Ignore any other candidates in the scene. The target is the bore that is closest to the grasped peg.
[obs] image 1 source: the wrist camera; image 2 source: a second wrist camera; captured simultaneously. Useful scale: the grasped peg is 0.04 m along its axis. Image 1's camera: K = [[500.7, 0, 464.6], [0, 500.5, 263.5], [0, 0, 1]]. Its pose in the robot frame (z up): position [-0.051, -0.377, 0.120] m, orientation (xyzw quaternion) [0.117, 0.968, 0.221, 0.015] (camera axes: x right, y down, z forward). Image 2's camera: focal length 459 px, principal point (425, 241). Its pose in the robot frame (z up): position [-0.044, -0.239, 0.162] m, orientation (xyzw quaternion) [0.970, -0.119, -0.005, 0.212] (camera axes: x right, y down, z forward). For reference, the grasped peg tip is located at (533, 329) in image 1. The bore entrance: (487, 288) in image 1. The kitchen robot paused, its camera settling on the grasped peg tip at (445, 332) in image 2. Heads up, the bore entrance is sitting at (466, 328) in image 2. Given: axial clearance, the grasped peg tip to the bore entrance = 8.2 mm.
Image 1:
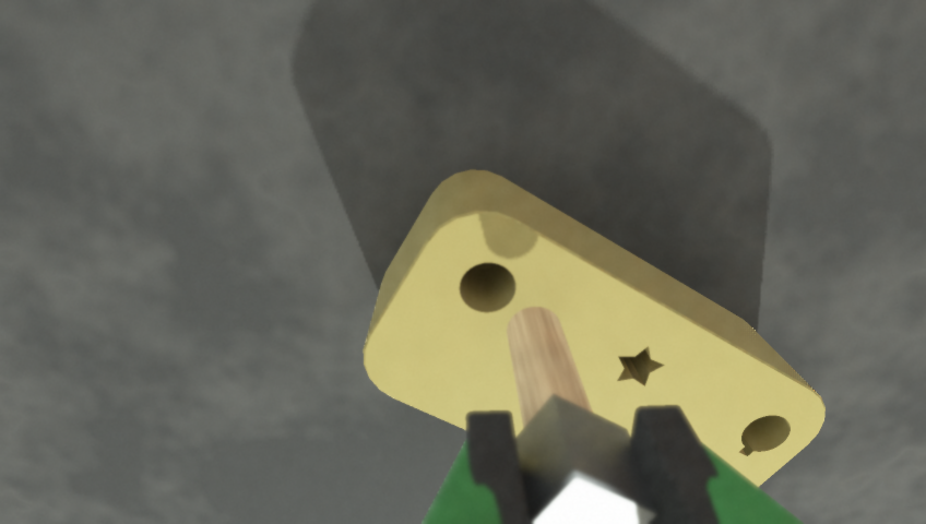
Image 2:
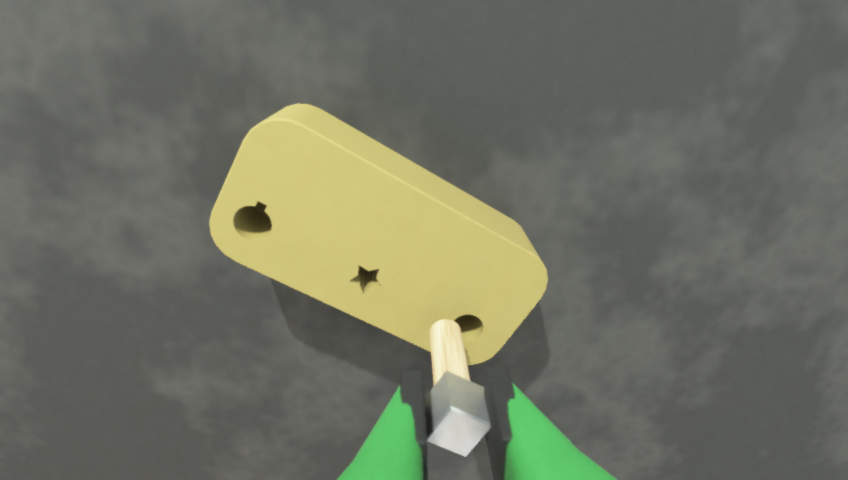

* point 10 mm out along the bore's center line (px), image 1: (491, 315)
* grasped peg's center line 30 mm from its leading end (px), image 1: (567, 457)
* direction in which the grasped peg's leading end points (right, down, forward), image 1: [-0.02, -0.43, 0.90]
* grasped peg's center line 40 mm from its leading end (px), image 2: (458, 433)
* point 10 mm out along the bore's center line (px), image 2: (470, 346)
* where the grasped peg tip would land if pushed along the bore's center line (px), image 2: (443, 317)
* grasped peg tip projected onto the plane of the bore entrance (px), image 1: (527, 307)
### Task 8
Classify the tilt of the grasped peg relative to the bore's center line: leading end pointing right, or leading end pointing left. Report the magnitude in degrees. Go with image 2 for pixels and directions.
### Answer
0 degrees
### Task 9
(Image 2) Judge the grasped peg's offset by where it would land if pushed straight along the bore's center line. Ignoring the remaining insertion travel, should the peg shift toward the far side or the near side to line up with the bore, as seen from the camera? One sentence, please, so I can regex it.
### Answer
It should shift toward the far side.
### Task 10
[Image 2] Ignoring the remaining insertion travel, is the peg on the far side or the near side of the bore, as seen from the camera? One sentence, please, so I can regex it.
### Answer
It is on the near side.
